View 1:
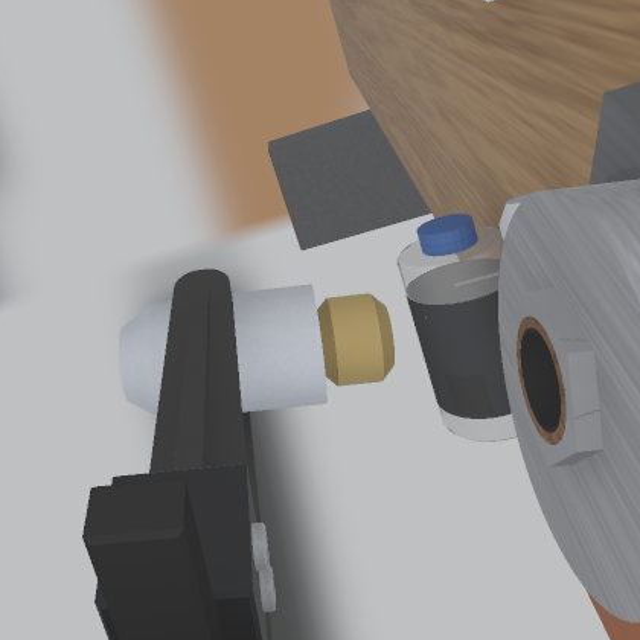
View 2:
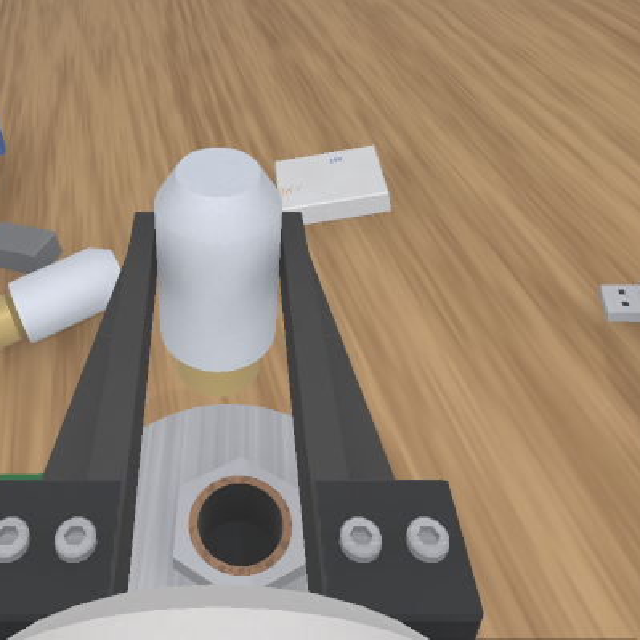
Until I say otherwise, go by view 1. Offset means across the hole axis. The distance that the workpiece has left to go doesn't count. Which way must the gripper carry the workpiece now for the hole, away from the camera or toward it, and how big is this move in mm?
Toward the camera, 19 mm.

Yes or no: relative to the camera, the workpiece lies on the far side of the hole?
Yes

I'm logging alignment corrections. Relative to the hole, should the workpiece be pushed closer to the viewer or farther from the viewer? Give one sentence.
It should be pushed closer to the viewer.

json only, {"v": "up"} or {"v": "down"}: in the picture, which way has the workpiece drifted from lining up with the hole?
{"v": "up"}

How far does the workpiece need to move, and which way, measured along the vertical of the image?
11 mm toward the bottom
